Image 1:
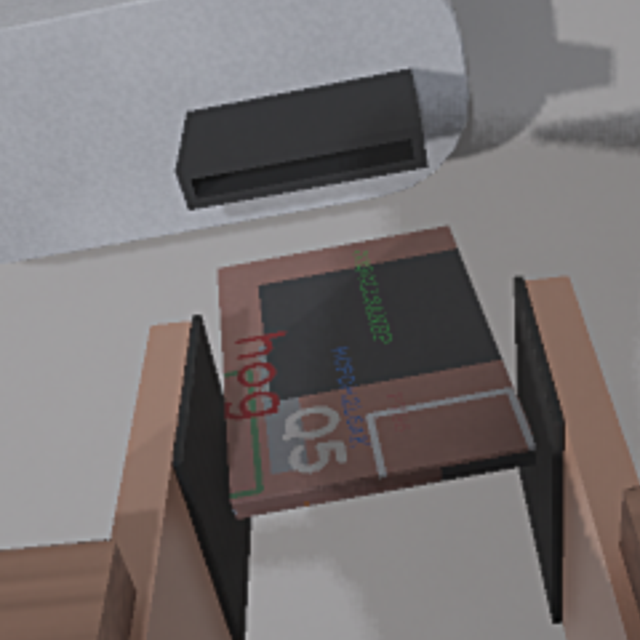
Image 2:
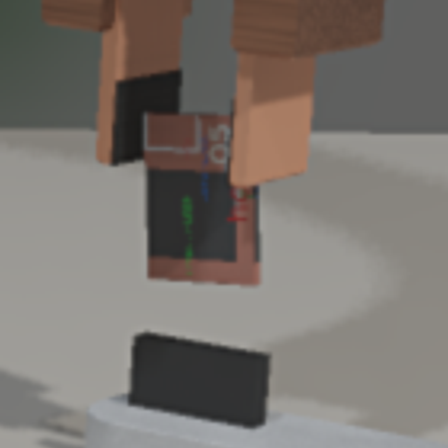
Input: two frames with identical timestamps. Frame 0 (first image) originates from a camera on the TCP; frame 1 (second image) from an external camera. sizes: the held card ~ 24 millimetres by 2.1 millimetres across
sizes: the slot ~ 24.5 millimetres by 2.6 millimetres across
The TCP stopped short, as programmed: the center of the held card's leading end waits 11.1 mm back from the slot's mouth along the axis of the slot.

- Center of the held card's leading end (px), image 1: (334, 254)
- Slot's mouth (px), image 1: (301, 169)
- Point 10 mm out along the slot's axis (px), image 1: (301, 220)
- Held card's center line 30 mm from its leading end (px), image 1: (381, 466)
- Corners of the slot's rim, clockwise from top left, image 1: (190, 179), (411, 138), (414, 159), (196, 198)
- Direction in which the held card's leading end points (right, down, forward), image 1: [-0.10, -0.61, 0.79]
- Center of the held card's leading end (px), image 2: (203, 282)
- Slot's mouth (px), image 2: (201, 344)
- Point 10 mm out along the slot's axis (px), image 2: (205, 293)
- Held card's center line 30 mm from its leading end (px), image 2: (200, 124)
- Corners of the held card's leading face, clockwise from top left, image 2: (147, 279), (153, 278), (260, 285), (255, 286)
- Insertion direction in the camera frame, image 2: [-0.05, 0.96, 0.27]
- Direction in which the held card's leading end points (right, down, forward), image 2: [0.04, 0.97, 0.22]
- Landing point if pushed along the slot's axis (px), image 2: (199, 339)
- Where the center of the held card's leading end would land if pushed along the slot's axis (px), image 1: (331, 195)
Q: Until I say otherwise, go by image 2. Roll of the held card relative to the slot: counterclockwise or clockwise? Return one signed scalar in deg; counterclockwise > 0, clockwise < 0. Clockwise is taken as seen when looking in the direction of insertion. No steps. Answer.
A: -3.2
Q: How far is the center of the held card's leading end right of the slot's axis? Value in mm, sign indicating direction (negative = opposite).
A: -0.4
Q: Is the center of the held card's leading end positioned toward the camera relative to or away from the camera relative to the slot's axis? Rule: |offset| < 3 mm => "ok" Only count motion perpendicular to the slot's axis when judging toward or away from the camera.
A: Away
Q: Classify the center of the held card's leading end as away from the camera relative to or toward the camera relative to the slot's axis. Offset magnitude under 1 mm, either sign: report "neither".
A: Away
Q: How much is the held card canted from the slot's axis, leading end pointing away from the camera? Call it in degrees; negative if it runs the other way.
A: -2.7
